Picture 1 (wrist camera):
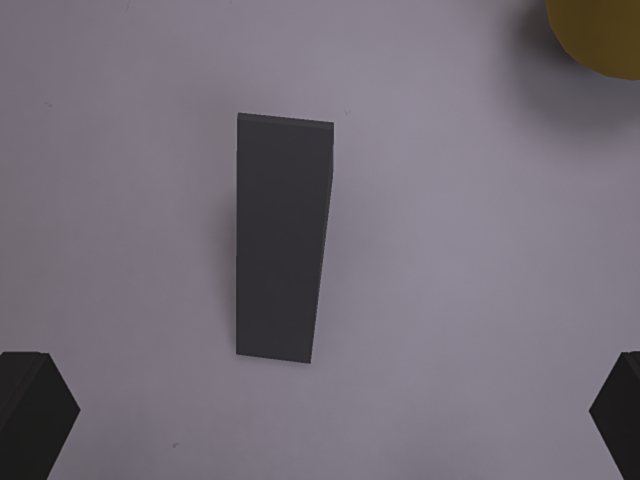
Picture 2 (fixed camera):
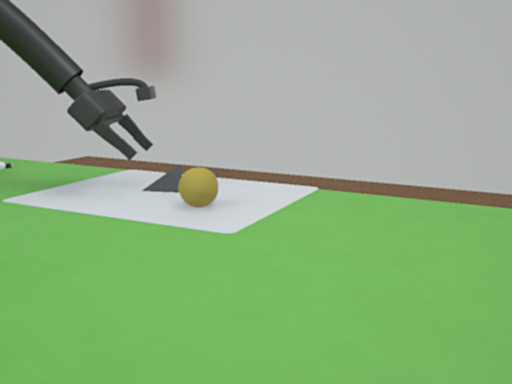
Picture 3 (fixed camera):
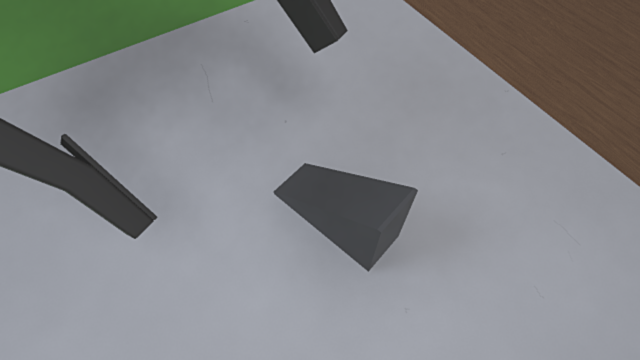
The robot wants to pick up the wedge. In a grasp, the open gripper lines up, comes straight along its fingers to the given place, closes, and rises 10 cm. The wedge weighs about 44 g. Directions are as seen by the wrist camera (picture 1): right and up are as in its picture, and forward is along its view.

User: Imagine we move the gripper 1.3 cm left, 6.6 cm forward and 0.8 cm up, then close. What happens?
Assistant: It's held firmly, and lifts cleanly.
